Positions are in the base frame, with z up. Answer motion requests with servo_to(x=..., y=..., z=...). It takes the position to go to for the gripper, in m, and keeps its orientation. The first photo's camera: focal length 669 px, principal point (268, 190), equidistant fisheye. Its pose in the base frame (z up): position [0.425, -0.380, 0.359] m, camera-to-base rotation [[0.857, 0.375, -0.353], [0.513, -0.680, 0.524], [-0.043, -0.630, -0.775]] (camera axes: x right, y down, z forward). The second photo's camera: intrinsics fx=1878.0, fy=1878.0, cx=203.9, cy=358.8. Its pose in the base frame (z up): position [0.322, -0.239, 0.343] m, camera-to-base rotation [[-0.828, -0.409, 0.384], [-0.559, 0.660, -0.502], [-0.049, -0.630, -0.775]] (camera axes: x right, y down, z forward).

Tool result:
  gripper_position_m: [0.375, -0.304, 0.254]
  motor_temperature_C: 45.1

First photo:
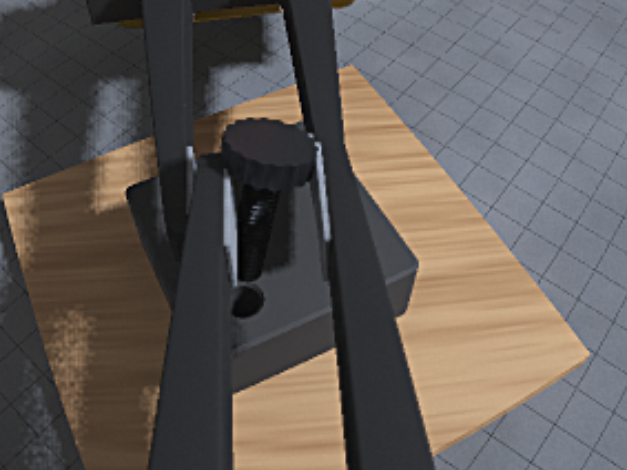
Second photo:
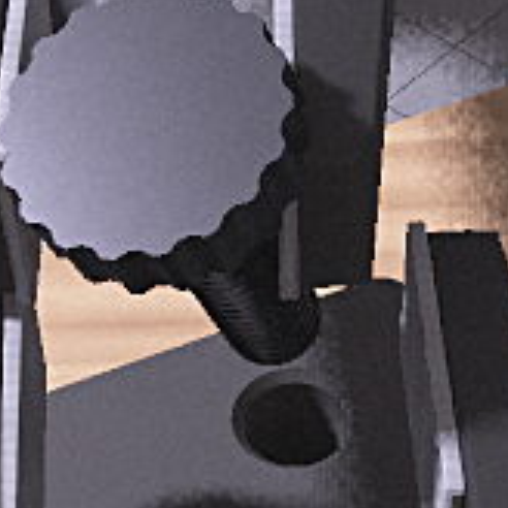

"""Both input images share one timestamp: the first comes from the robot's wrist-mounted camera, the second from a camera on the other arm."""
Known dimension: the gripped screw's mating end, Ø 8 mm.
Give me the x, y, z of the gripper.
[0.375, -0.304, 0.254]

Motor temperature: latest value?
45.1 C
